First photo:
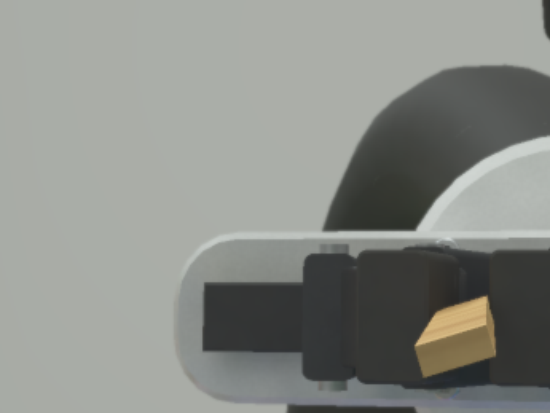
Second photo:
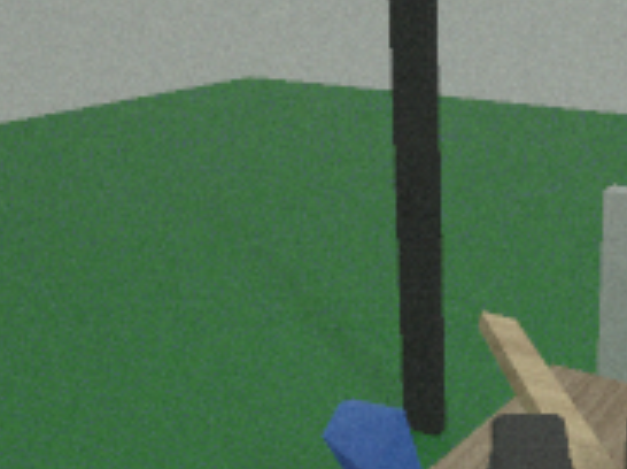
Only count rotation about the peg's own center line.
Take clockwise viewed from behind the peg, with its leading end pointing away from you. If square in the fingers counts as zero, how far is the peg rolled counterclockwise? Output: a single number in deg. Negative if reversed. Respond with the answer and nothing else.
-17

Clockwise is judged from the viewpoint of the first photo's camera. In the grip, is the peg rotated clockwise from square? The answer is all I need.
No

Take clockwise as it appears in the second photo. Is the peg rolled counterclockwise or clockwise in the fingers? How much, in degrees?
17° clockwise
